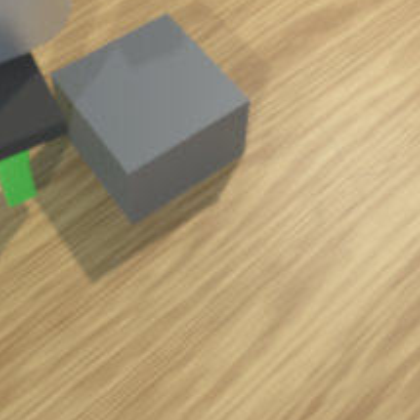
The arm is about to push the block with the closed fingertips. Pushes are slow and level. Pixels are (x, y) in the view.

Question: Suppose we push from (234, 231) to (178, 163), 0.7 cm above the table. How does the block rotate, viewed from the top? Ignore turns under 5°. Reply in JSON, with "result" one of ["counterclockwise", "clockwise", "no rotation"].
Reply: {"result": "no rotation"}
